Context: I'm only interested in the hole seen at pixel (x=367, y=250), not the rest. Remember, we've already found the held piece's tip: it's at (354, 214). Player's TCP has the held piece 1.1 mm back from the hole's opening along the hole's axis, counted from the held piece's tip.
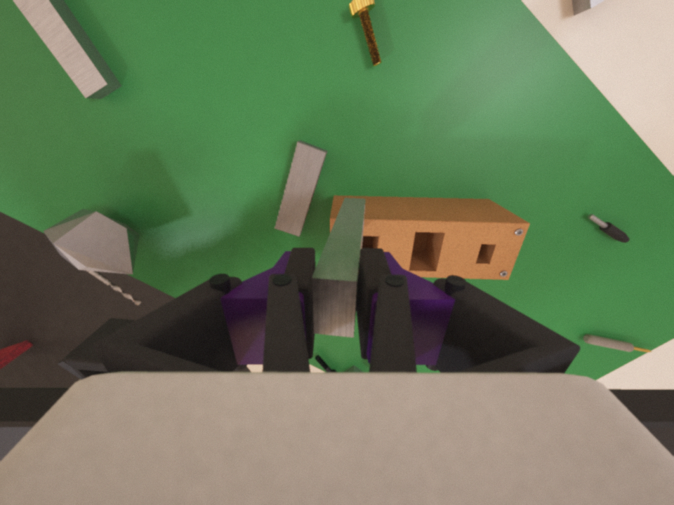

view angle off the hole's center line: 27.6°
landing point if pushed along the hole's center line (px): (354, 213)
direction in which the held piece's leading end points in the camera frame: [0.12, -0.42, 0.90]
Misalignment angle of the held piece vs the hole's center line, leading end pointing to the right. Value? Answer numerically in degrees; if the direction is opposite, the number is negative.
+4.5
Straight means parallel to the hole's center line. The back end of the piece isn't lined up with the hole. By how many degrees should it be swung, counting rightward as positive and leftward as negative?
+4.5°
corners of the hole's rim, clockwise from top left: (358, 236), (378, 236), (376, 264), (356, 263)
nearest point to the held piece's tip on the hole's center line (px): (367, 251)
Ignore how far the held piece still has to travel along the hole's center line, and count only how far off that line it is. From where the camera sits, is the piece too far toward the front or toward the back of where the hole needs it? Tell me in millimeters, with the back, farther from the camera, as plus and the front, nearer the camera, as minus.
-26.7 mm
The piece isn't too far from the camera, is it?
No, it isn't.
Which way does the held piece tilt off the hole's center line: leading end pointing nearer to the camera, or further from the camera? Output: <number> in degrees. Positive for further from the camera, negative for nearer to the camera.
+3.3
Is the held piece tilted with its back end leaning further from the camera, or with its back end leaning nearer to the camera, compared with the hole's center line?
nearer
